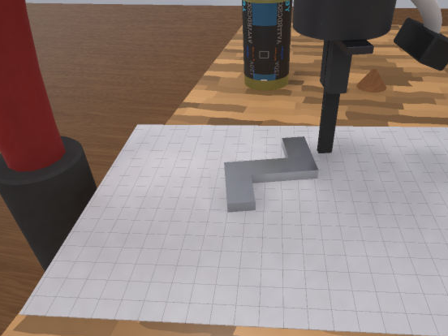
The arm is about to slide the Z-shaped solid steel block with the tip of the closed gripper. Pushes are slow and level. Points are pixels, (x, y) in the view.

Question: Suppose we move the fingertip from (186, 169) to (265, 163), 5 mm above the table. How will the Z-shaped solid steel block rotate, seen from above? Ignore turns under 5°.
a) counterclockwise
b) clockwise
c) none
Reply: b
